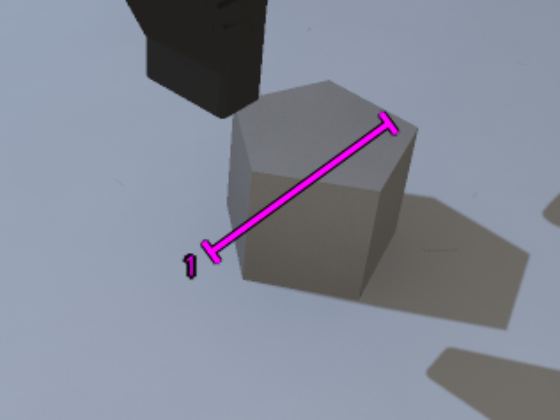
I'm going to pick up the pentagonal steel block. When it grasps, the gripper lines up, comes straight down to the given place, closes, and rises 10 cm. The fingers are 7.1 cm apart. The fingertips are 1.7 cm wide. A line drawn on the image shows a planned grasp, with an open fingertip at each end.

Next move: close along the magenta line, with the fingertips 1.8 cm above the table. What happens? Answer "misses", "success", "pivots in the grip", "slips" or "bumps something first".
success
